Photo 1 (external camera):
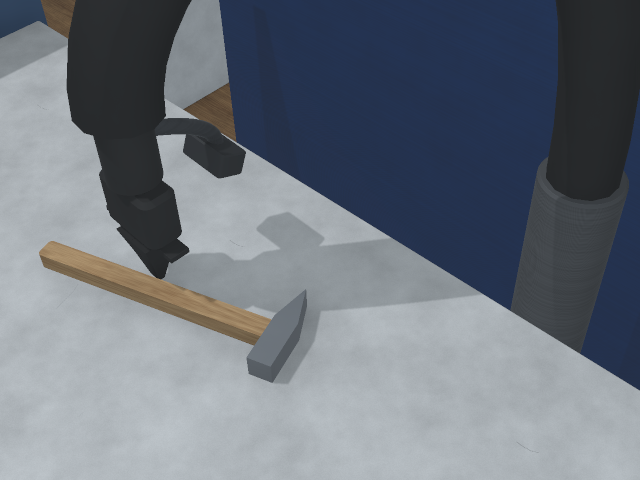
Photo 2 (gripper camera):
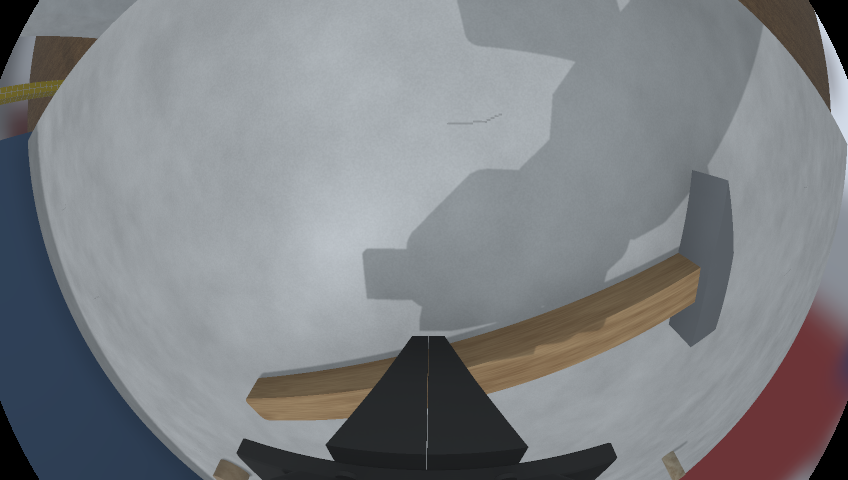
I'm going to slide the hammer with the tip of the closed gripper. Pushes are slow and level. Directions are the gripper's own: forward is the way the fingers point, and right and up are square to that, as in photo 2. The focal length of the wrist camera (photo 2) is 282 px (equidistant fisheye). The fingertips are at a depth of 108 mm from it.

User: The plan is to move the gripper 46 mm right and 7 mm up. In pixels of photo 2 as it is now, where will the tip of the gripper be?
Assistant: [540, 323]

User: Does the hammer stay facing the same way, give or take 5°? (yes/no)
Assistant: yes
